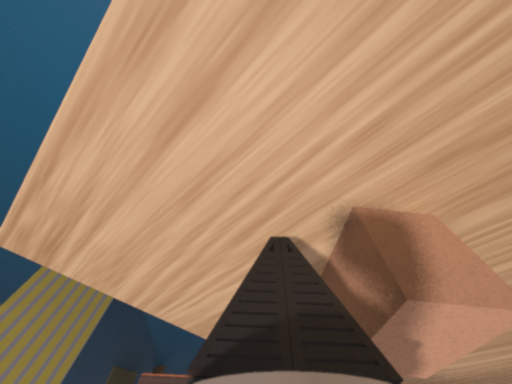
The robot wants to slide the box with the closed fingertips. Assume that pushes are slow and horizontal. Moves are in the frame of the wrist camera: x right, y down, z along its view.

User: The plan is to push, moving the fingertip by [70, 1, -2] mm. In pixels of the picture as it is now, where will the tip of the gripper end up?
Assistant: [412, 243]

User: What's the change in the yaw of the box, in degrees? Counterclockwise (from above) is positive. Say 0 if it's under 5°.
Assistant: -57

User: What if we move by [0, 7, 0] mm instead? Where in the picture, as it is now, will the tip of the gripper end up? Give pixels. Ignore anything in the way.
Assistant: [279, 252]

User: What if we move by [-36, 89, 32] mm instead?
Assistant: [222, 357]

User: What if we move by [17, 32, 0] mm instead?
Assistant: [310, 300]
